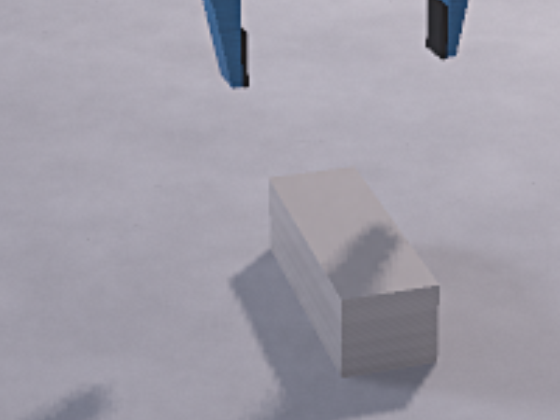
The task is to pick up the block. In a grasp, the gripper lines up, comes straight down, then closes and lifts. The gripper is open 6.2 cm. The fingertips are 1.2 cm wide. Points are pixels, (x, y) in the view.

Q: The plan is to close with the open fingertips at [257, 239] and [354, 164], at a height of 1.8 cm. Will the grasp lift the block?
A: No.
